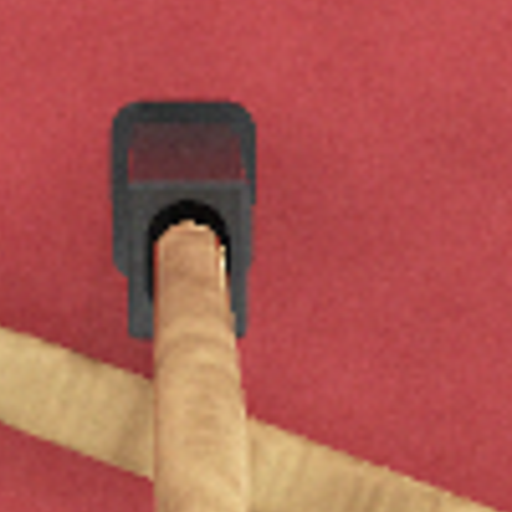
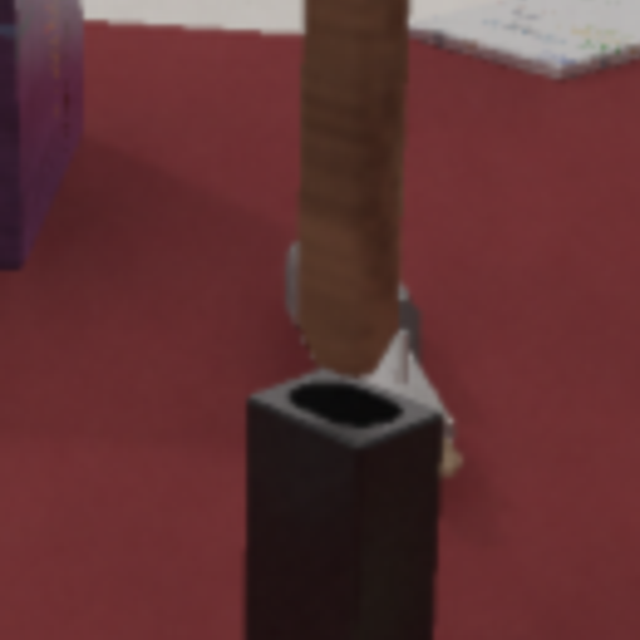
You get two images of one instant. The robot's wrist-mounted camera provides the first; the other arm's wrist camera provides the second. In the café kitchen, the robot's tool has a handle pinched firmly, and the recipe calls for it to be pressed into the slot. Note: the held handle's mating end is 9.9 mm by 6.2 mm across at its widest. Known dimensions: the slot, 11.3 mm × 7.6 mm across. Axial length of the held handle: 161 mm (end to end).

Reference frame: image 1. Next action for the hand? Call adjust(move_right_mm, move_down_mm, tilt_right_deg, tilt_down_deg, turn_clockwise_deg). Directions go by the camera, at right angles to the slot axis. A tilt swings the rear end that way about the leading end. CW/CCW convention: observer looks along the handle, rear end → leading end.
adjust(0.0, 0.0, 0, 0, 0)
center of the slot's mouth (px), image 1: (187, 261)
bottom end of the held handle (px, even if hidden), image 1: (188, 269)
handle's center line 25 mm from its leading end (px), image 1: (192, 333)
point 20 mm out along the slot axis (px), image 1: (190, 309)
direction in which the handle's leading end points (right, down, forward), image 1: [0.00, -0.28, 0.96]
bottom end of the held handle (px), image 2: (345, 366)
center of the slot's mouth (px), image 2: (344, 403)
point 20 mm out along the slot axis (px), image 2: (350, 188)
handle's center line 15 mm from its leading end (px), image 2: (350, 204)
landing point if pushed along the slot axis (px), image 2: (344, 403)
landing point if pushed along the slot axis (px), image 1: (187, 261)
